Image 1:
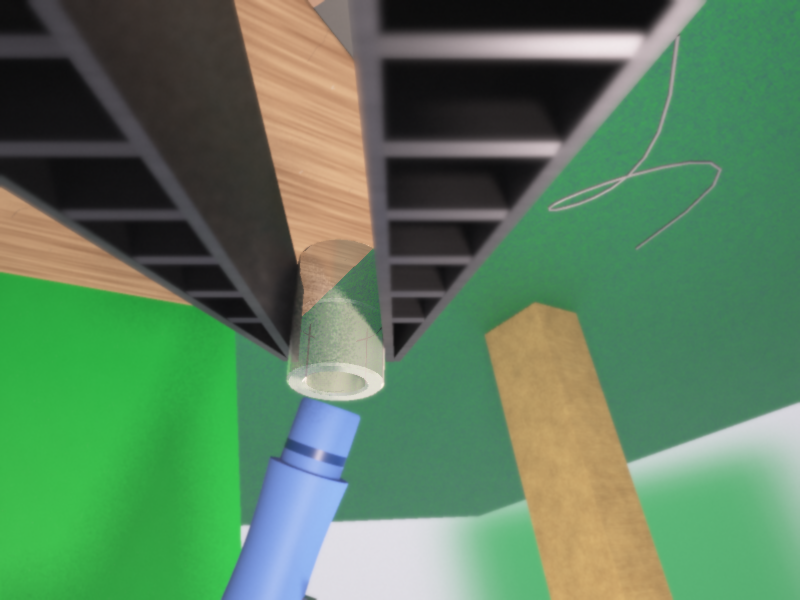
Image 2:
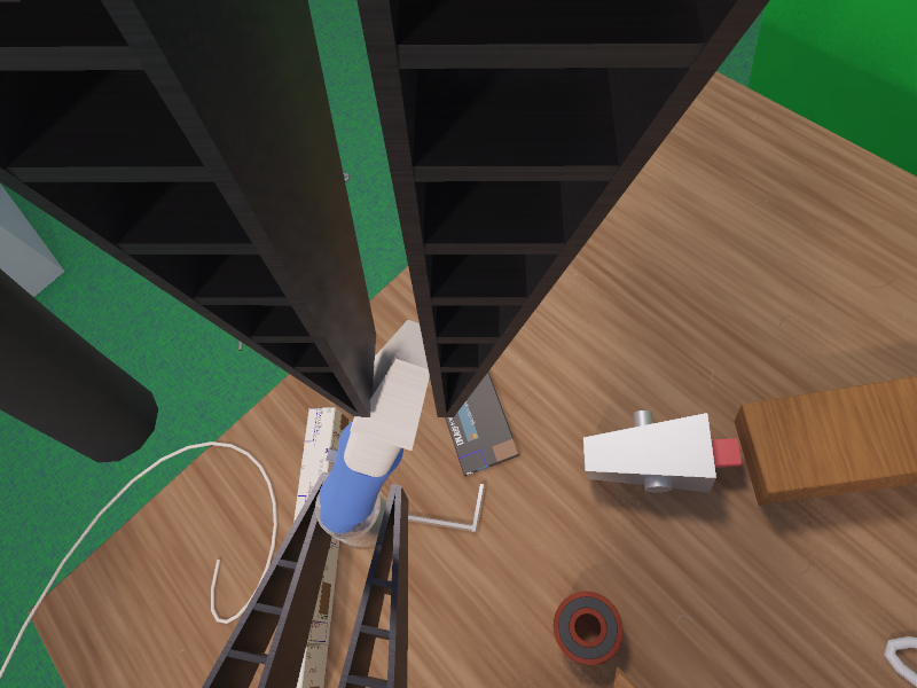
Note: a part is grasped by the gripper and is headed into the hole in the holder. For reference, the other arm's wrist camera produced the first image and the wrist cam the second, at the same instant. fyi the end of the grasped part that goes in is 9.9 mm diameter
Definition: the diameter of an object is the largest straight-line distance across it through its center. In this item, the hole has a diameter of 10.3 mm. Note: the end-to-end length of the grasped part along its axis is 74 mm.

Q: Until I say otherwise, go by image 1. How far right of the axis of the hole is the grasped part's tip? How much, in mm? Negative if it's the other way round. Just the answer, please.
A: -0.4

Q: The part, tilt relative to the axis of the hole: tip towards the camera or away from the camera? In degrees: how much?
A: 19 degrees towards

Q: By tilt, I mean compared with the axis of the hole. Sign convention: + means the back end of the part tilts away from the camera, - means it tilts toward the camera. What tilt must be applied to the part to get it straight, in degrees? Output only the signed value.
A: -19

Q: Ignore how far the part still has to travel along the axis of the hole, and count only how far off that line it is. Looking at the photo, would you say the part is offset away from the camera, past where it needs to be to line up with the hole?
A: No

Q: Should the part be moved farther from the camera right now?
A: Yes

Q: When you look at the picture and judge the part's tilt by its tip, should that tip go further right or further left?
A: The tip should go further left.
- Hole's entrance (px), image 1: (335,384)
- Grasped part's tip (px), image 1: (331,406)
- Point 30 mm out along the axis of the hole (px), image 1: (324,579)
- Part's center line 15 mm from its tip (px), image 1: (298,499)
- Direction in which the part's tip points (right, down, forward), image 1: [0.32, -0.93, 0.21]
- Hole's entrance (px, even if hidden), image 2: (347,504)
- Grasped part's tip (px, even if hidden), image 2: (340,514)
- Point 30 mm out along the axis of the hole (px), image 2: (316,479)
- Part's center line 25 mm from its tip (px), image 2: (359,471)
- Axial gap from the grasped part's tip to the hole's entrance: 4.9 mm
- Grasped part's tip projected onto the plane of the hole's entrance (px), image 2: (344,517)
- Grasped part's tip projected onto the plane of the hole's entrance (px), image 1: (333,377)
